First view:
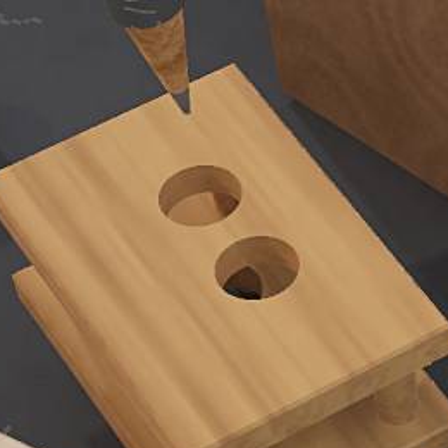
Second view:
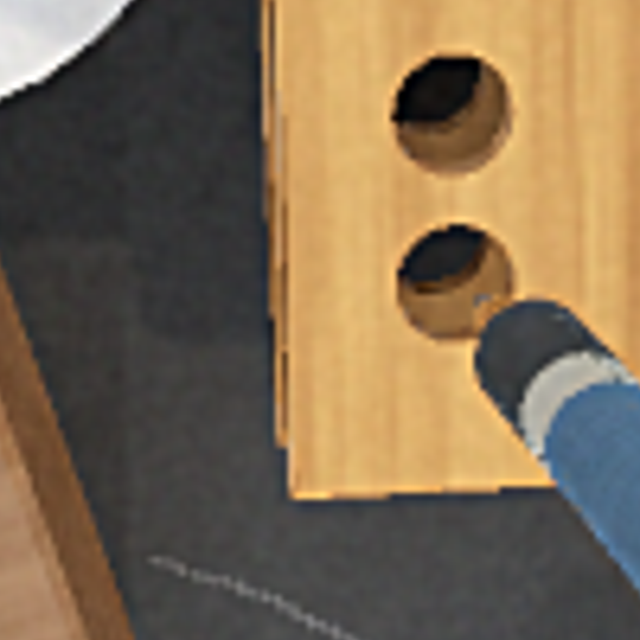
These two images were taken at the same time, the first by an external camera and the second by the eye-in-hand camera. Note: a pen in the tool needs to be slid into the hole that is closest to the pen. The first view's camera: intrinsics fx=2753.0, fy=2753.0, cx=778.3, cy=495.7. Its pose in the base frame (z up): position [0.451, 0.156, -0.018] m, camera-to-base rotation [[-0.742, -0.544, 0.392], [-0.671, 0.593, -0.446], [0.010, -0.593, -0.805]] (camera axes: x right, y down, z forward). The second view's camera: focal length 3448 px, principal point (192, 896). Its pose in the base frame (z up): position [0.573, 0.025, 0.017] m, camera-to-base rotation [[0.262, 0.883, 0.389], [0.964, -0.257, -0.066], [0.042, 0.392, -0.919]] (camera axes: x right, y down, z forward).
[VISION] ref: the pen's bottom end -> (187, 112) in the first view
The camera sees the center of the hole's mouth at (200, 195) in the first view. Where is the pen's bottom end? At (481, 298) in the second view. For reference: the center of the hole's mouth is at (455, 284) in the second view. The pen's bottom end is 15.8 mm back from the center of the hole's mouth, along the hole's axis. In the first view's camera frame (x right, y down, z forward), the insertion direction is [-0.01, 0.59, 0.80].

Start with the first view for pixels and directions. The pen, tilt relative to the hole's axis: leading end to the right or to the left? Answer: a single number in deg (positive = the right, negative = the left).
5
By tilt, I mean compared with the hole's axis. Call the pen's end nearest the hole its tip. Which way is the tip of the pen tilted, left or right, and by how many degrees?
Right, 5 degrees
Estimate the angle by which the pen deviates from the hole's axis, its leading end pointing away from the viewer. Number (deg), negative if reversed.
1
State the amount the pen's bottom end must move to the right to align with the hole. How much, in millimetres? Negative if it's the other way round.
-0.7
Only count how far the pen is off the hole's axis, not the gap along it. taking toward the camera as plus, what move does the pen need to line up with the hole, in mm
-2.5 mm
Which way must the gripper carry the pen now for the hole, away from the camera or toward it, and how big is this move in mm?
Away from the camera, 2.5 mm.
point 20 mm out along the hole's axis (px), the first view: (170, 69)
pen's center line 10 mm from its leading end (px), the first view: (164, 48)
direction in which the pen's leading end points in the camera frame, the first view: [0.06, 0.56, 0.83]
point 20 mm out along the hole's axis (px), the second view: (486, 346)
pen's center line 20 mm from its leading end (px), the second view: (540, 366)
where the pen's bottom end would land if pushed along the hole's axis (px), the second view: (457, 251)
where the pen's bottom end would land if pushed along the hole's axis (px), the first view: (209, 210)
